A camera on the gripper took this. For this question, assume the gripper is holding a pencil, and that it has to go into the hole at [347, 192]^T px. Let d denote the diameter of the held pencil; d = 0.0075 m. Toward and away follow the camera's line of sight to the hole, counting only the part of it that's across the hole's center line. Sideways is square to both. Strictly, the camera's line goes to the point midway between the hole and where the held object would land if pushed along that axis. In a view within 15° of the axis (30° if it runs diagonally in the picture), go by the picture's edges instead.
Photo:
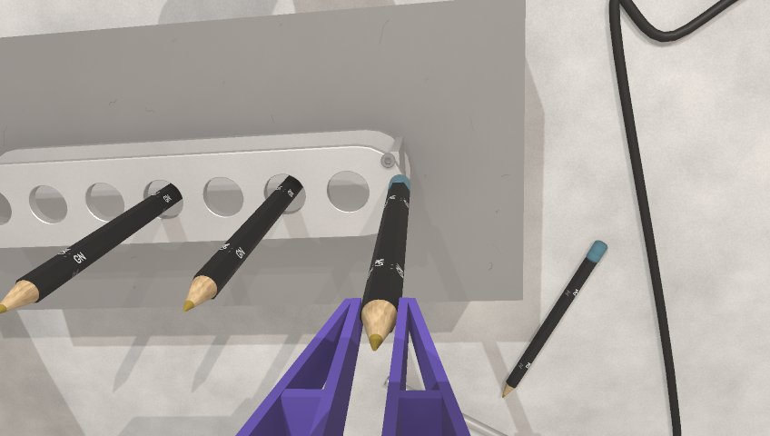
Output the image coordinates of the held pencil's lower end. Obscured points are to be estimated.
[400, 184]
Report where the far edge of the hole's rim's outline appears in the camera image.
[340, 210]
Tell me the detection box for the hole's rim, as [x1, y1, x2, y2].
[326, 171, 368, 212]
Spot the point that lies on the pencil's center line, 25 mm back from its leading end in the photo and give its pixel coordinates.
[397, 202]
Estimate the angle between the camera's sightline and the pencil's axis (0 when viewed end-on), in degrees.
13
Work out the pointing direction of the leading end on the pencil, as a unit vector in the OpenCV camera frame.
[0.06, -0.28, 0.96]
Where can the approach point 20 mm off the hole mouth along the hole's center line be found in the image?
[338, 210]
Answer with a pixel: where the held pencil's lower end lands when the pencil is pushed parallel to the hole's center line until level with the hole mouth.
[400, 181]
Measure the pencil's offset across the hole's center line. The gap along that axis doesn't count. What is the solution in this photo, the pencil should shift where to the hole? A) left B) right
A
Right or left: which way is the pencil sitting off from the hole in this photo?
right
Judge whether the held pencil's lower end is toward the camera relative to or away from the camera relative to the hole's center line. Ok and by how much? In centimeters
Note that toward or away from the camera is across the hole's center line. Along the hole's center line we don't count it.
1.10 cm toward
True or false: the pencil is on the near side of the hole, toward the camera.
True
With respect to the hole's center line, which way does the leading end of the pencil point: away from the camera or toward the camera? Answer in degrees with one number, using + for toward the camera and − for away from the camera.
-4
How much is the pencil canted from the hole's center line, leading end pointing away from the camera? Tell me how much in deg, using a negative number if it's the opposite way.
4
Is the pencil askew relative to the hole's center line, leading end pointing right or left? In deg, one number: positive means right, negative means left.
-1
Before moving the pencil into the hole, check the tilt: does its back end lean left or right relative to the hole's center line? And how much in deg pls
1° right
